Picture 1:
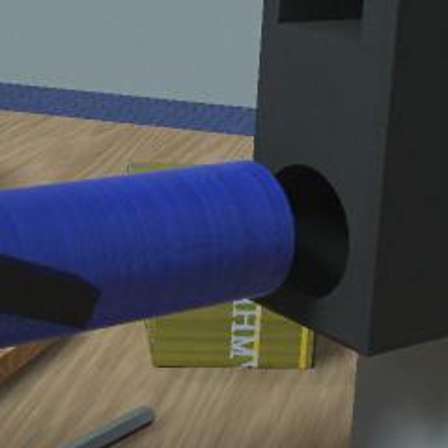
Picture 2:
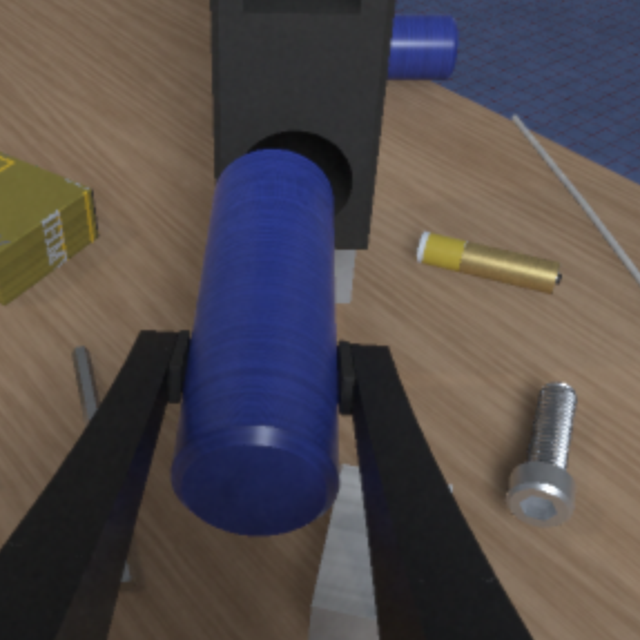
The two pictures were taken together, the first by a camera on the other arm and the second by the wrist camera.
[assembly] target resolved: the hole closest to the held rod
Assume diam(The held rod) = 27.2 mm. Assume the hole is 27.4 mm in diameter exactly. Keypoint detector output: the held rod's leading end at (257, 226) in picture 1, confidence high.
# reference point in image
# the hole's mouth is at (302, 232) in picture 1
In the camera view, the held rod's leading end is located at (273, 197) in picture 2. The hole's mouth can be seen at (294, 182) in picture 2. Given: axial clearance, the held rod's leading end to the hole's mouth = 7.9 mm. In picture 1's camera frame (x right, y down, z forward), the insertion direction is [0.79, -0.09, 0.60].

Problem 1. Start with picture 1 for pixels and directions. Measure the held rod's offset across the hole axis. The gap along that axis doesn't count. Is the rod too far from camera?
Yes
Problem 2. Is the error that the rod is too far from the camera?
Yes
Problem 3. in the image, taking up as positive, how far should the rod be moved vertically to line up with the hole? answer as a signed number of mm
-2.5 mm
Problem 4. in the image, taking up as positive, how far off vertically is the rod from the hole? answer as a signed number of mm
+2.5 mm
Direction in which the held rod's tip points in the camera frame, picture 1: [0.79, -0.09, 0.60]
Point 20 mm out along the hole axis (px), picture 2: (292, 231)
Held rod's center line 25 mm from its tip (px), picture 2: (269, 263)
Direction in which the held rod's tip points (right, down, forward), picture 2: [0.07, -0.67, 0.74]
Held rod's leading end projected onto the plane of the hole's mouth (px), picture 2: (274, 178)
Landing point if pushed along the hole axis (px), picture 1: (288, 221)
